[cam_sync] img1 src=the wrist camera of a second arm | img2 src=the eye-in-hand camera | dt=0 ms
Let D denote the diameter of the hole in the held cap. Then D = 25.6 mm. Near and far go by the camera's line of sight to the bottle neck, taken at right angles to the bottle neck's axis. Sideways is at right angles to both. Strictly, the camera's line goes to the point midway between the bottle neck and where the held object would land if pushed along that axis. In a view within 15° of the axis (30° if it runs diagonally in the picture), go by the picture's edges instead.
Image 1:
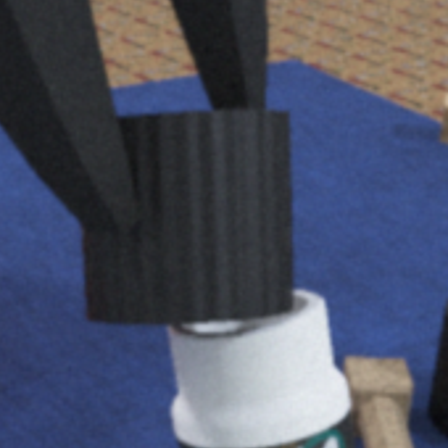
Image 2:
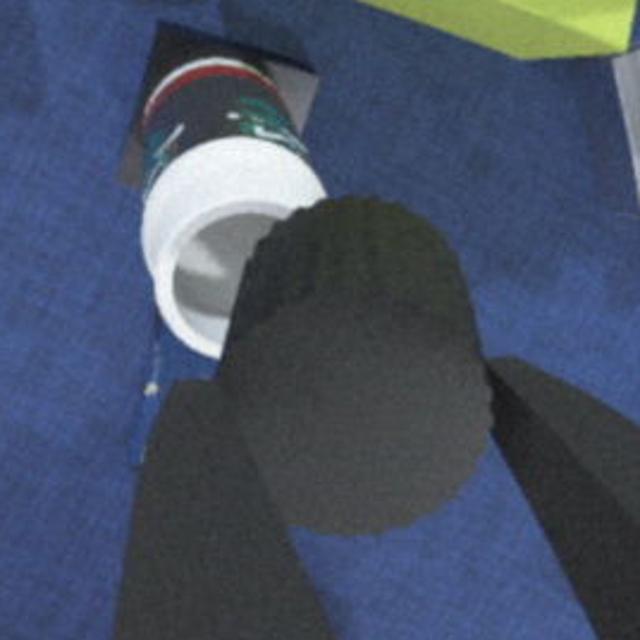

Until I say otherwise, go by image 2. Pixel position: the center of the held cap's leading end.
(352, 306)

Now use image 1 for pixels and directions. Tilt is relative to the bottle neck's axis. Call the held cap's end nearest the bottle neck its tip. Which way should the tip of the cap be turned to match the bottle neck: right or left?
Right

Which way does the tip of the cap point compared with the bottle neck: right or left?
Left

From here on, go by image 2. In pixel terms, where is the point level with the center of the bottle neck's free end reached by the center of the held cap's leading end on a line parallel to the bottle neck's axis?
(347, 291)

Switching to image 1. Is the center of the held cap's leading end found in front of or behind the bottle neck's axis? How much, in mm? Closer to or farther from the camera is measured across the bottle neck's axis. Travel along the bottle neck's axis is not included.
11.1 mm in front

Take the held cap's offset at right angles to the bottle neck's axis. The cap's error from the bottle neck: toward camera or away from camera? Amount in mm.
Toward camera, 11.1 mm.

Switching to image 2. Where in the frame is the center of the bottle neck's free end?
(247, 283)

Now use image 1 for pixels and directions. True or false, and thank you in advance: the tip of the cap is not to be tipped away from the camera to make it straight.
False

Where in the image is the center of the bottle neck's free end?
(244, 311)

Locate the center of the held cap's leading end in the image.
(190, 313)

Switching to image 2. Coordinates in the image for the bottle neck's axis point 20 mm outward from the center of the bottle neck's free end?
(262, 364)

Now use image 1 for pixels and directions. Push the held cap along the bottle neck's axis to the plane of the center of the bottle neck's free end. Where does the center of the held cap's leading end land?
(194, 339)

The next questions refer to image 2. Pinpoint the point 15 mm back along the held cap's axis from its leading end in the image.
(351, 363)

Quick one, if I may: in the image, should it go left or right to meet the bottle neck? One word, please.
left
